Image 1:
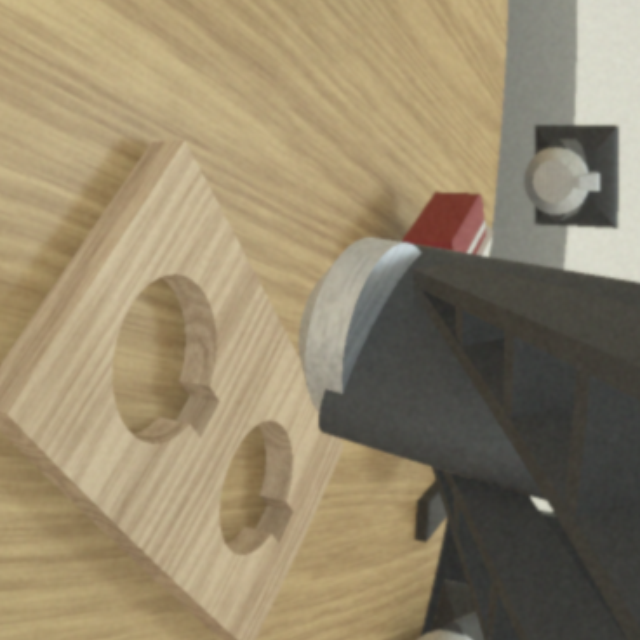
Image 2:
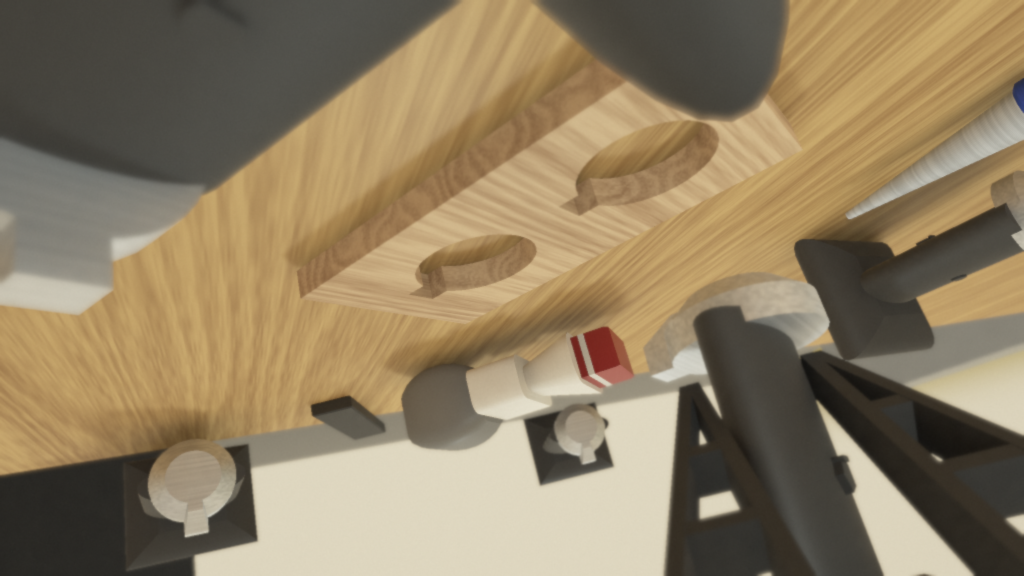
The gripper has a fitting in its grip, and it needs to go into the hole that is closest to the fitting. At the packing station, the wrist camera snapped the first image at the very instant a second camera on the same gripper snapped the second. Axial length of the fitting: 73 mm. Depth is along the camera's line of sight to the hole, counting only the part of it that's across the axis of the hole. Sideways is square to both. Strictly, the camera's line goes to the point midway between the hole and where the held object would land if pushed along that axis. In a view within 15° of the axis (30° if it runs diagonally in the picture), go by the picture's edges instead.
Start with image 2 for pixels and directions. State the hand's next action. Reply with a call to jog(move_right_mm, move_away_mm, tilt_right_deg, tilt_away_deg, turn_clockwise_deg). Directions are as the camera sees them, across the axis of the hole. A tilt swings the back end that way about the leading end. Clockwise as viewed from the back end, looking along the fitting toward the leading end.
jog(-6.3, -7.7, 2, 7, -1)
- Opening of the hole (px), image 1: [168, 359]
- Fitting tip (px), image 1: [330, 324]
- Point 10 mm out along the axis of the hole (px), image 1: [215, 367]
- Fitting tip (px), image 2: [730, 294]
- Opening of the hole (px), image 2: [646, 167]
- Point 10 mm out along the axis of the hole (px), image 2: [662, 208]
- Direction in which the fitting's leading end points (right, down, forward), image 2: [-0.16, -0.88, 0.45]
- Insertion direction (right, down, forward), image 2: [-0.24, -0.90, 0.35]
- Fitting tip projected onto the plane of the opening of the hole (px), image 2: [681, 170]
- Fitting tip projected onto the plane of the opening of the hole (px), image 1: [182, 306]
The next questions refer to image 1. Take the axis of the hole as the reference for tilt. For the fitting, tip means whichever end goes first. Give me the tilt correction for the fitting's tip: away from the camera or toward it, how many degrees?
Toward the camera, 4°
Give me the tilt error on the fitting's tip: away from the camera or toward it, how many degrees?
Away from the camera, 4°
